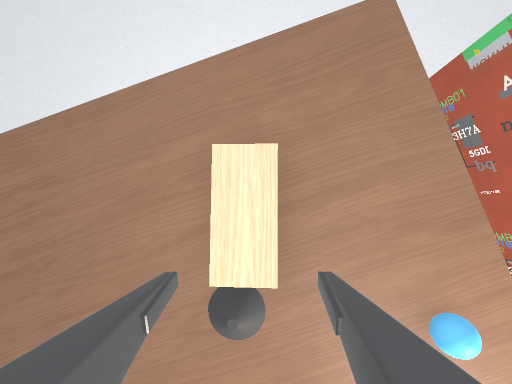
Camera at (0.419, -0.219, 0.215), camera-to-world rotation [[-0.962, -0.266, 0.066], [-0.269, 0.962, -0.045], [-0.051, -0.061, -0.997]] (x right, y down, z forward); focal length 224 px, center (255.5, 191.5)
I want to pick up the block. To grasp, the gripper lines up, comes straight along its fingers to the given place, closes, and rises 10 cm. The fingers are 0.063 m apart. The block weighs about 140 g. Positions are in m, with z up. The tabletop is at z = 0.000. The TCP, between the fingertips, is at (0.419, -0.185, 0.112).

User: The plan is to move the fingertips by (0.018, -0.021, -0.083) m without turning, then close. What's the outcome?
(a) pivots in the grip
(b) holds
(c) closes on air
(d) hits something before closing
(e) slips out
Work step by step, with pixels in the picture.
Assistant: Open fingertips: (204, 215) and (280, 213)
Their height above the table: 0.029 m
Way in: clear.
The fingers overlap it by 0.015 m from their tips.
Width at the pads: 0.051 m
Once gripped, the pads press on it head-on.
Weight: about 140 g
Center of mass: (246, 213)
The pads can hold that.
Answer: b
